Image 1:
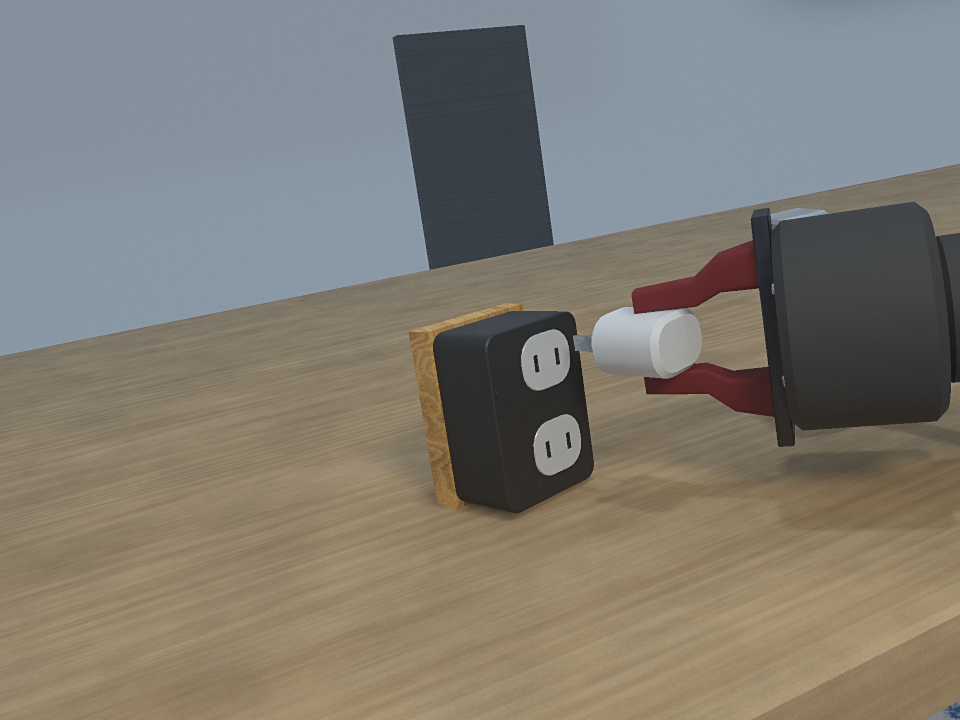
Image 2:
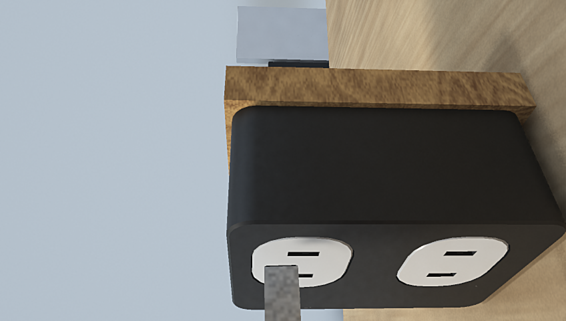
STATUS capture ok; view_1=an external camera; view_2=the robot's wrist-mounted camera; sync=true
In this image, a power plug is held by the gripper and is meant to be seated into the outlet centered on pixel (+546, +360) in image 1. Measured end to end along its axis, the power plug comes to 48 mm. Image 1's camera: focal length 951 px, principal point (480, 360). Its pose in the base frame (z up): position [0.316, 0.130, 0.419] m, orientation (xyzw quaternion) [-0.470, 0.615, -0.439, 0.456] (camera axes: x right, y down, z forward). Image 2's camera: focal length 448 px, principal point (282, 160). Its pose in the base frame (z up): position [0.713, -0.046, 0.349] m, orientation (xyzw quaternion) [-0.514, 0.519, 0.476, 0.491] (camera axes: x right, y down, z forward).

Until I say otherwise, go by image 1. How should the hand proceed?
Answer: Turn the power plug 3° clockwise, as seen from its tail end. Move the power plug 9.5 mm down in the image and 12.4 mm toward the camera. Then push it straight in.

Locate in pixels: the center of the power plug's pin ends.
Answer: (584, 338)

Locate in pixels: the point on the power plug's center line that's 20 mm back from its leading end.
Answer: (622, 340)

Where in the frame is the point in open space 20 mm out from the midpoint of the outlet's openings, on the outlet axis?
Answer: (584, 362)

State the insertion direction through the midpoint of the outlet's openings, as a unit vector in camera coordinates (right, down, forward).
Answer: [-0.68, -0.05, 0.73]

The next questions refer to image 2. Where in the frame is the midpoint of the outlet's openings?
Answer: (300, 265)

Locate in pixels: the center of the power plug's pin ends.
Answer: (280, 278)

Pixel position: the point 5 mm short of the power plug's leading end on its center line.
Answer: (281, 303)

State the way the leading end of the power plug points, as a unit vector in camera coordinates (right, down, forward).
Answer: [-0.03, -0.81, 0.58]

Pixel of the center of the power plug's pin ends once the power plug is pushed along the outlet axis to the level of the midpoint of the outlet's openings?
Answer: (279, 237)

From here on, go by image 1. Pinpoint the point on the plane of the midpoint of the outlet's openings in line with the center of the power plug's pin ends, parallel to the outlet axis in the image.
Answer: (568, 338)
